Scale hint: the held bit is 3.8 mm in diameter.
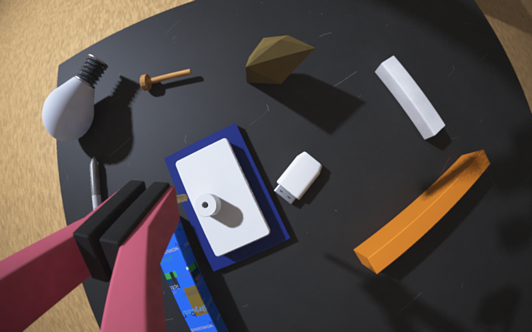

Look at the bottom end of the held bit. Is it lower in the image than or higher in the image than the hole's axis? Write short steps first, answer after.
Leading end at (184, 197), hole at (205, 205)
Gap along the axis ≈ 44.2 mm
Pushed straight in, it lands at (206, 198)
Its miss has a component of 7.0 px toward the top of the picture
Scale that way ≈ 1.48 px/mm
Offset = 7.0 / 1.48 = 4.7 mm
Answer: higher
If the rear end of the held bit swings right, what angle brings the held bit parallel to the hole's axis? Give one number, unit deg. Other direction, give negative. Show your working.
Leading end at (184, 197)
10 mm back along its center line: (177, 199)
If it were straight, that would be at (177, 197)
The difference has a component of 0.0 px left
At about 1.96 px/mm, that's 0.0 / 1.96 = 0.0 mm
Its rear end leans asin(0.0 / 10) = 0° that way
Answer: 0
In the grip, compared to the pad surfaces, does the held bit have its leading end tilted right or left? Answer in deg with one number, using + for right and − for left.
0
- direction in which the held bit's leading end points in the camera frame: [0.02, 0.05, 1.00]
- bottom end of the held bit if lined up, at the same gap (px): (182, 207)
